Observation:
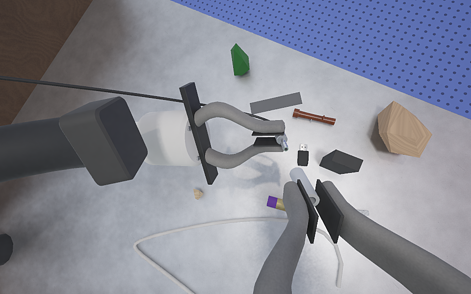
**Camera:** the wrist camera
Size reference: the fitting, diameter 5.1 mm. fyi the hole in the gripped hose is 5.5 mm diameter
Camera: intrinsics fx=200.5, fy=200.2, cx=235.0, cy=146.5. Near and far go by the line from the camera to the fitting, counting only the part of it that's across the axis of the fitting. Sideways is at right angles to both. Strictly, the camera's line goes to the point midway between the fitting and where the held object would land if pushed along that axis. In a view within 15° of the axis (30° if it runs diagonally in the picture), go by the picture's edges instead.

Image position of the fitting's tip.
[286, 149]
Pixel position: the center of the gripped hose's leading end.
[296, 173]
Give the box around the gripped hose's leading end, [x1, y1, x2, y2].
[289, 167, 303, 179]
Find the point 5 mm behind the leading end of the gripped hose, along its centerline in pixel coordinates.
[298, 177]
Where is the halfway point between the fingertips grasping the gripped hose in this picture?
[306, 191]
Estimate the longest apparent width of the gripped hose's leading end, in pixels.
14
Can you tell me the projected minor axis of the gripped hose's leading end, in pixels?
12
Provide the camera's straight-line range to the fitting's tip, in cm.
16.7 cm
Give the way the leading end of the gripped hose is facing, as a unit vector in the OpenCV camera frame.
[0.01, -0.41, 0.91]
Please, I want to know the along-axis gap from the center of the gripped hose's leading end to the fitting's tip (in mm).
32.6
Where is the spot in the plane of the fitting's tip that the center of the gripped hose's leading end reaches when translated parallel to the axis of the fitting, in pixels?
[286, 149]
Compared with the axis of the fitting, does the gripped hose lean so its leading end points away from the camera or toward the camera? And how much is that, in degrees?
Unclear from this view: somewhere between 2° toward and 29° away. I'd look again from closer, or from another side.
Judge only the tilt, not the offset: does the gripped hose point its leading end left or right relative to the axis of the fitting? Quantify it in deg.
2° left
